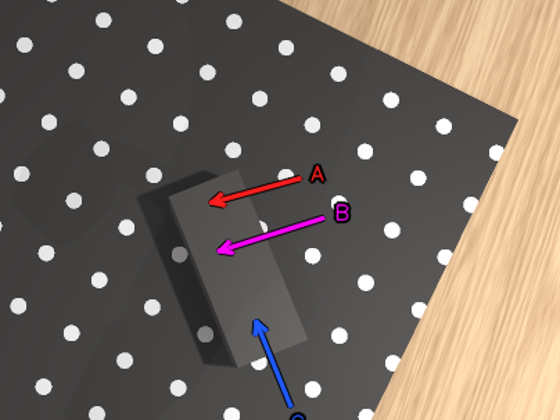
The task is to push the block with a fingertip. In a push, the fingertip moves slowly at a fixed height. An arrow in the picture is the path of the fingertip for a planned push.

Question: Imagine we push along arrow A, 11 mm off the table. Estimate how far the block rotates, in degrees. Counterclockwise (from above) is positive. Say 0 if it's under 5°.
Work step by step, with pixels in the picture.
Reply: The push goes from (299, 178) to (211, 202).
In the picture, it goes mostly left.
The center of mass is at (235, 270).
The push's line passes above the center of mass.
Pushing left, above the center of mass, turns it counterclockwise.
Answer: 24
